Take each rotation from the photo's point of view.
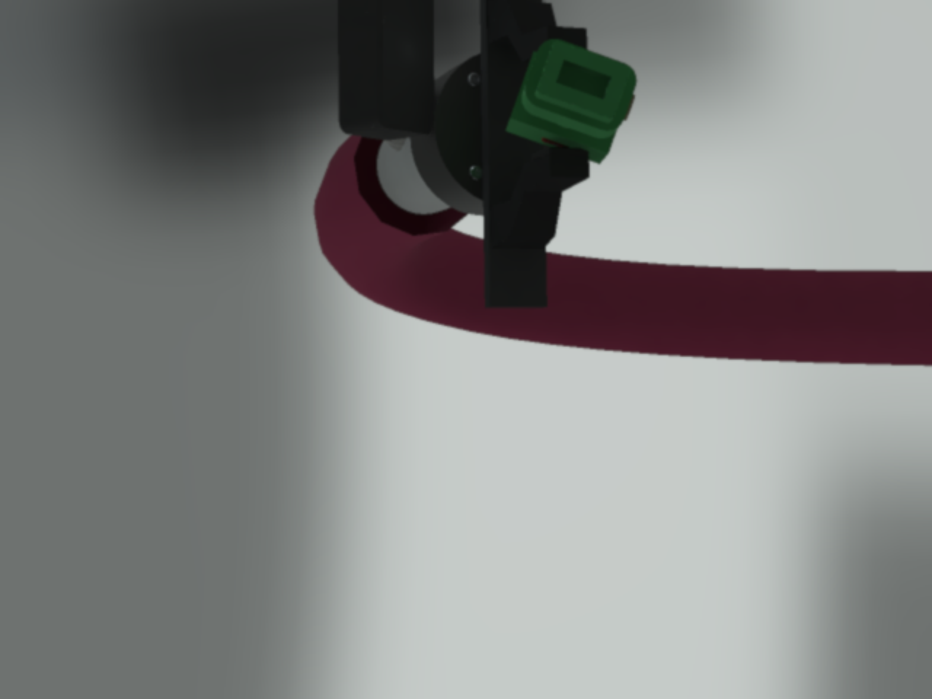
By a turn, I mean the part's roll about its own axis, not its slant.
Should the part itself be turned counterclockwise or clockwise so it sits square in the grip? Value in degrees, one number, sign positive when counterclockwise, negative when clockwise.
+20
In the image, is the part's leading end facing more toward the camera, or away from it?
Toward
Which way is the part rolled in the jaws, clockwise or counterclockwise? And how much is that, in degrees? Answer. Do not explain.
20° clockwise
